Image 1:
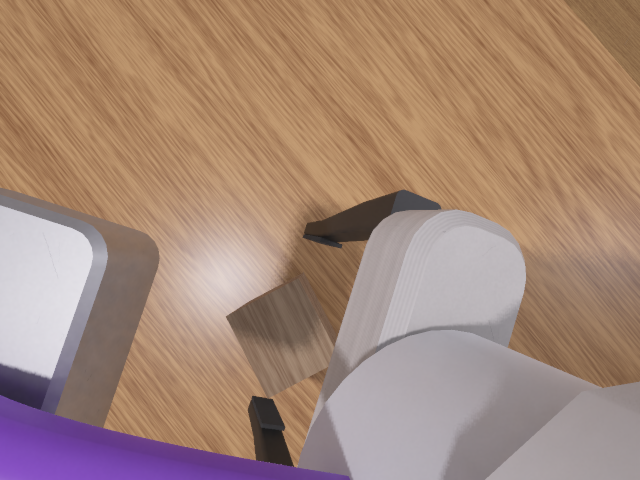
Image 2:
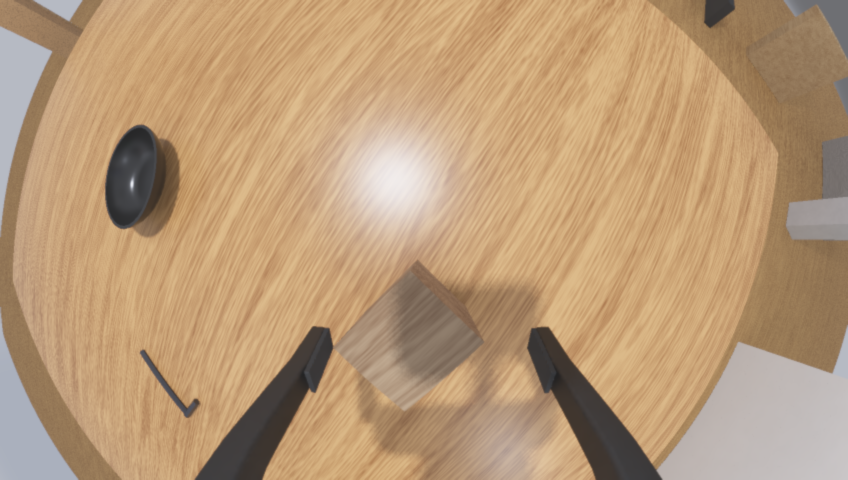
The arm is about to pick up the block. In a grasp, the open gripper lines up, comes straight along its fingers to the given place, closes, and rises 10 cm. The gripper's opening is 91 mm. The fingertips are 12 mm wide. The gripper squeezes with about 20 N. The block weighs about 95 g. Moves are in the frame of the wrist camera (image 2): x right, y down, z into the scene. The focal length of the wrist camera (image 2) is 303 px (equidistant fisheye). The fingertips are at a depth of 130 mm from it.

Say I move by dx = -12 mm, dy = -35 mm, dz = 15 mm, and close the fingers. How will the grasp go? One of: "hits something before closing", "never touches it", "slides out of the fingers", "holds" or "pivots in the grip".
slides out of the fingers

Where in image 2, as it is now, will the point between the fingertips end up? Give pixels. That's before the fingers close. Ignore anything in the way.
(405, 261)
